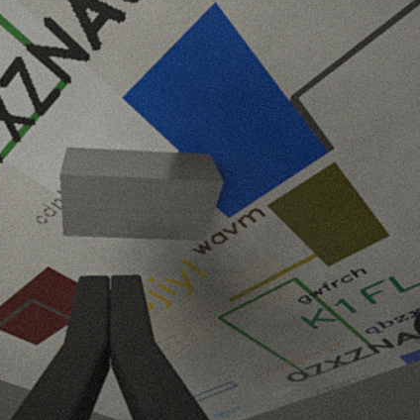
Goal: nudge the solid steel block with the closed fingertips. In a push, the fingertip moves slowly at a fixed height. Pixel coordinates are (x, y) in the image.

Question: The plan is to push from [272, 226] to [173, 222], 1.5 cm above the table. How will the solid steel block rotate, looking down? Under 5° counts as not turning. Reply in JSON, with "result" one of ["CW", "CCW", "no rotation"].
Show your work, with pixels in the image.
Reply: In the image, it goes mostly left.
The center of mass is at [136, 194]. Projected to the push's height, it's at [137, 198].
The push's line passes below the center of mass.
Pushing left, below the center of mass, turns it clockwise.
Answer: {"result": "CW"}
